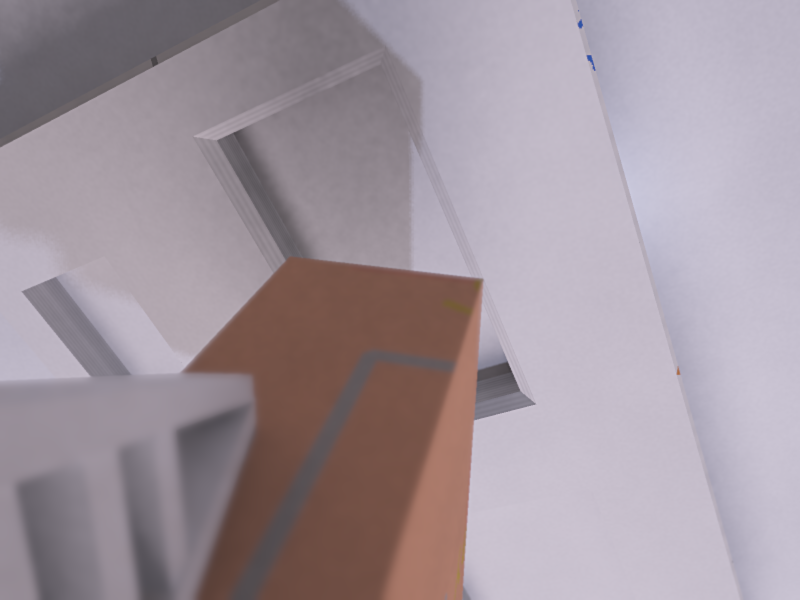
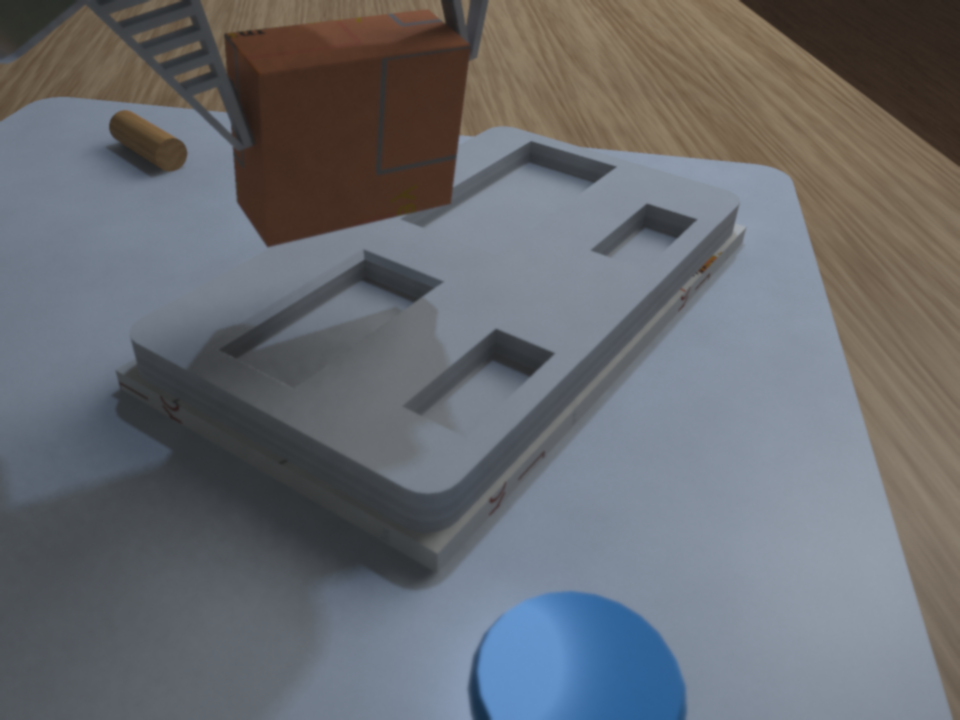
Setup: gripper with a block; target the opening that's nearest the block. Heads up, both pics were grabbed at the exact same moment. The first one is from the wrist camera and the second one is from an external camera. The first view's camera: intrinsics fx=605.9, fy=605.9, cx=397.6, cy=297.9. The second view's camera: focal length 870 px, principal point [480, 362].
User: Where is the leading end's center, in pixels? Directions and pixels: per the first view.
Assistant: [389, 452]

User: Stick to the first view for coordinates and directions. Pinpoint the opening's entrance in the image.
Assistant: [379, 282]

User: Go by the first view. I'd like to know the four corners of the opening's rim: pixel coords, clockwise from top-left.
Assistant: [211, 144], [378, 67], [521, 398], [380, 435]

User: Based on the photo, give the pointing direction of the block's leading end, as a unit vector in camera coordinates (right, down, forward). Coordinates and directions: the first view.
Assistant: [0.26, -0.50, 0.83]

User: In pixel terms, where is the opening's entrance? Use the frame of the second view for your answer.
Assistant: [332, 311]

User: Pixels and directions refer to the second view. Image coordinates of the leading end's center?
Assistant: [346, 204]

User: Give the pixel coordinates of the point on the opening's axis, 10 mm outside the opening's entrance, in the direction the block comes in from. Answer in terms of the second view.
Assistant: [329, 279]

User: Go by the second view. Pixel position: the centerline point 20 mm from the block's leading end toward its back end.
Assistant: [348, 135]

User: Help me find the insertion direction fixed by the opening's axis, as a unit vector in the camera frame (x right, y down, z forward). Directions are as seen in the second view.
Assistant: [-0.04, 0.80, 0.60]

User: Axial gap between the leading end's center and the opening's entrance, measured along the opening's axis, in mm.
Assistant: 28 mm

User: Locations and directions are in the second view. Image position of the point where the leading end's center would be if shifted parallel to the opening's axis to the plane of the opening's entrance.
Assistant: [352, 294]

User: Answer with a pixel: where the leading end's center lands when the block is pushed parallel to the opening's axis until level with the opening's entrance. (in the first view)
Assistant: [411, 328]

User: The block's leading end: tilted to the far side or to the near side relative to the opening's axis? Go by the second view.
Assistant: far side

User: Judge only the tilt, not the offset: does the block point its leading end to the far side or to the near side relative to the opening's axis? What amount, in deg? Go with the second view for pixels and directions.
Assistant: 8° to the far side

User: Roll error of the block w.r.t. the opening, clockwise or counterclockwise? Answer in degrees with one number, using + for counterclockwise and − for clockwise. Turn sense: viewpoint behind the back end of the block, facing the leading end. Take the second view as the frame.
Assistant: -23

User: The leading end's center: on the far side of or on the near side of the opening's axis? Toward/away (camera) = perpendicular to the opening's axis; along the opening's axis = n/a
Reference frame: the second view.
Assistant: far side

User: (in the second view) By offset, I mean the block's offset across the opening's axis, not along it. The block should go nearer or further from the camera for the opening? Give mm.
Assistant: Nearer, 8 mm.

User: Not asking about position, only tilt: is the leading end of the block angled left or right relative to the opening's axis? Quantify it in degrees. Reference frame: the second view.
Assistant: 4° left

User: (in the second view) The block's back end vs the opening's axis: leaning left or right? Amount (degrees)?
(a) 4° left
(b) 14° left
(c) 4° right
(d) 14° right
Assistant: c

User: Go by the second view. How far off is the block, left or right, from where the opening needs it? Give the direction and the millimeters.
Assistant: 6 mm right
